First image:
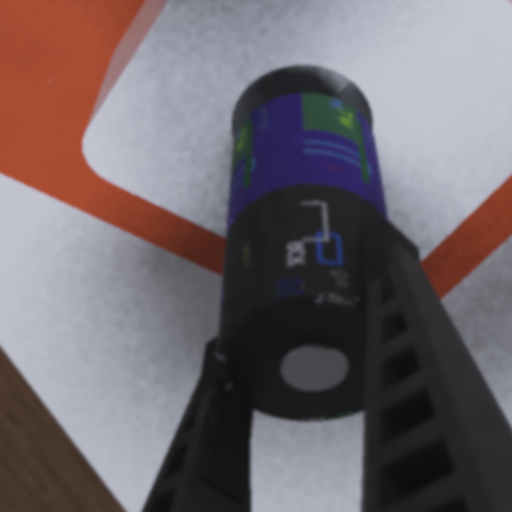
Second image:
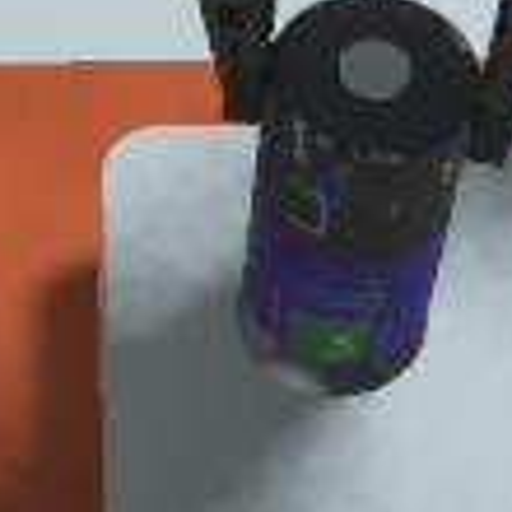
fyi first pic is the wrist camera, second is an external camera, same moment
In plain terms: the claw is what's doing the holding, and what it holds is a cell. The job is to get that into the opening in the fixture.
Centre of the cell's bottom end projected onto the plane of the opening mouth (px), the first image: (303, 128)
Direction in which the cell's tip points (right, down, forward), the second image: [0.05, 0.55, 0.83]
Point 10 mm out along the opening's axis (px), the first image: (303, 151)
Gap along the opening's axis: 10.6 mm
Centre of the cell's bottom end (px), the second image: (336, 284)

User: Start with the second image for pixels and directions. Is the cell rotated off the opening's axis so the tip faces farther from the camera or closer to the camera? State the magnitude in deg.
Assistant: 0.4° farther
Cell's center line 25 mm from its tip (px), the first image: (307, 224)
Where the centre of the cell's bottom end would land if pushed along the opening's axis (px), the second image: (330, 316)
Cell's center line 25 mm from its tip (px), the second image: (350, 203)
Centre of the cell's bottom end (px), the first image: (304, 153)
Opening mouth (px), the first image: (302, 127)
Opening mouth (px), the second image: (331, 314)
